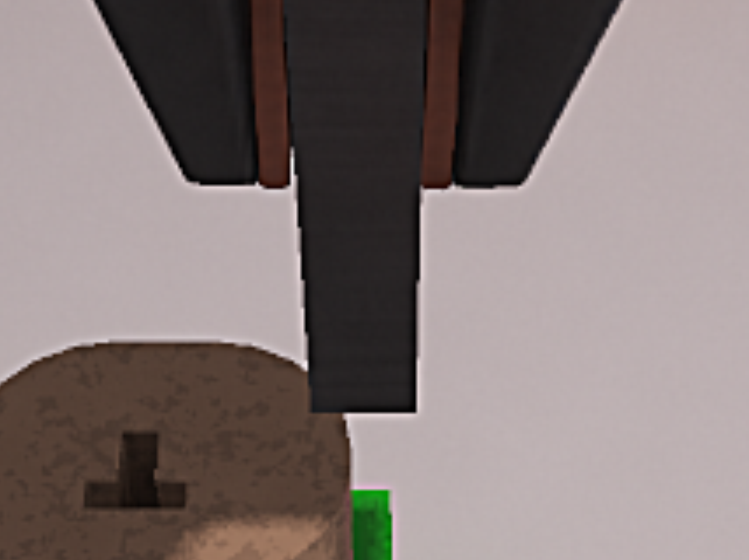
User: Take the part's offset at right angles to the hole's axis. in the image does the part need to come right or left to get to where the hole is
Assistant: left

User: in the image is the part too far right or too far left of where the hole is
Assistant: too far right

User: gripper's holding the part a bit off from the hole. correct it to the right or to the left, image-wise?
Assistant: to the left

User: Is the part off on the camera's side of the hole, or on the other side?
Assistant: the camera's side

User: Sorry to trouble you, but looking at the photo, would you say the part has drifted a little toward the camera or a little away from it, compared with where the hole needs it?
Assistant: toward
